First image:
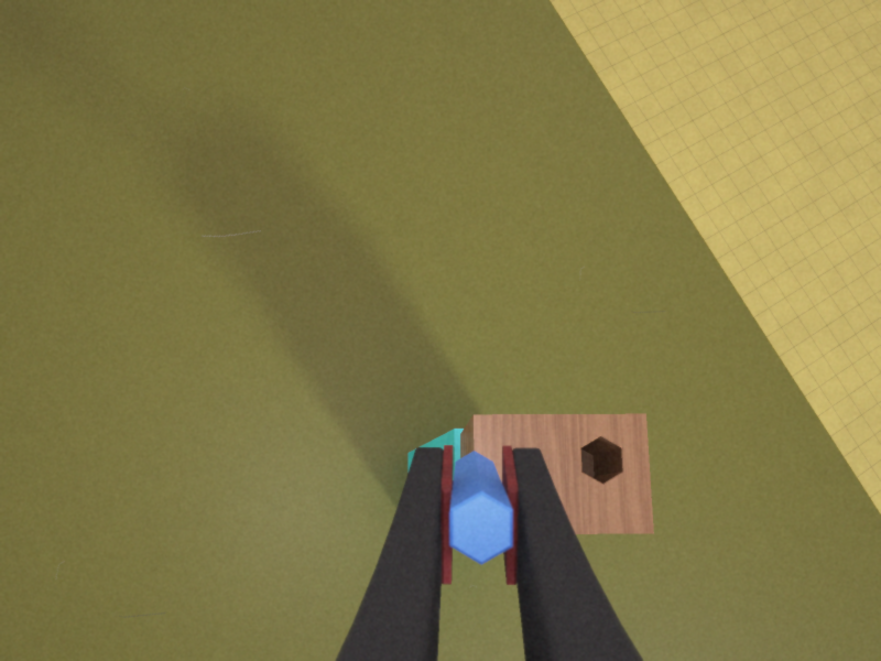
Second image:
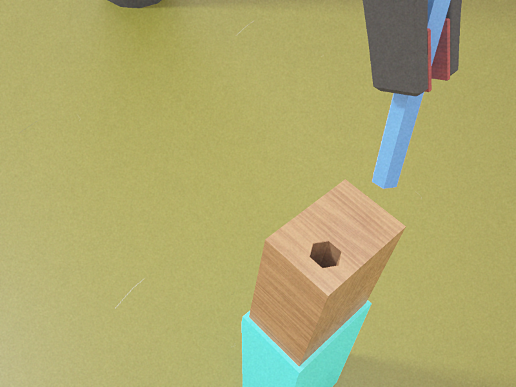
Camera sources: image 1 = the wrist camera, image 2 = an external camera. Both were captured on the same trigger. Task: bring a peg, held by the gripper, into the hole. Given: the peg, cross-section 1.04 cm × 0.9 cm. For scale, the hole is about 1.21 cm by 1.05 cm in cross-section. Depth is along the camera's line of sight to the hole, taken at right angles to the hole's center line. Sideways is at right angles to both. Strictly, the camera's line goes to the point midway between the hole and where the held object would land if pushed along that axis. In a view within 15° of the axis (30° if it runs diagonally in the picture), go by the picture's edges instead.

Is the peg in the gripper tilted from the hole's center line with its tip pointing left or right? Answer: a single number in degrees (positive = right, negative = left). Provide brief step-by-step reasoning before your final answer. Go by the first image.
Tip at [474, 472]
50 mm back along its center line: [478, 502]
If it were straight, that would be at [495, 461]
The difference has a component of 17.8 px left
At about 5.64 px/mm, that's 17.8 / 5.64 = 3.2 mm
Its rear end leans asin(3.2 / 50) = 4° that way, so its tip points right
Final answer: +4
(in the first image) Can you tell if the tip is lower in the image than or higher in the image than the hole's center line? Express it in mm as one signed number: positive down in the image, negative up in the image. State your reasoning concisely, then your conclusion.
Tip at [474, 472], hole at [602, 459]
Gap along the axis ≈ 11.9 mm
Pushed straight in, it lands at [470, 474]
Its miss has a component of 14.8 px down in the image
Scale that way ≈ 3.97 px/mm
Offset = 14.8 / 3.97 = 3.7 mm
Final answer: +3.7
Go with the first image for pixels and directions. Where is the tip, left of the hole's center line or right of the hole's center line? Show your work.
Tip at [474, 472], hole at [602, 459]
Gap along the axis ≈ 11.9 mm
Pushed straight in, it lands at [470, 474]
Its miss has a component of 131.6 px left
Scale that way ≈ 3.9 px/mm
Offset = 131.6 / 3.9 = 33.7 mm
Final answer: Left
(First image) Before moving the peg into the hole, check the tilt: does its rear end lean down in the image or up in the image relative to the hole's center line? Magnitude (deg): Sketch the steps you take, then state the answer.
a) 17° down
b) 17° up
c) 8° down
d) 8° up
Tip at [474, 472]
50 mm back along its center line: [478, 502]
If it were straight, that would be at [495, 461]
The difference has a component of 41.2 px down in the image
At about 5.76 px/mm, that's 41.2 / 5.76 = 7.2 mm
Its rear end leans asin(7.2 / 50) = 8° that way, so its tip points up in the image
Final answer: c
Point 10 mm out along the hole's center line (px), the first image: [611, 457]
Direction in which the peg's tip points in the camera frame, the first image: [0.03, 0.07, 1.00]
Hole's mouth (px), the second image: [325, 254]
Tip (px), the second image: [384, 180]
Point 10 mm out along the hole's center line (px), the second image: [331, 237]
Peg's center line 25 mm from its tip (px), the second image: [399, 125]
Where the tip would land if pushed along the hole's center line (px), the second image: [376, 200]
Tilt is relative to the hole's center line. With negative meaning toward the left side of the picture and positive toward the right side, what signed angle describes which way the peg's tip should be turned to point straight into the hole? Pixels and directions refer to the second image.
-6°
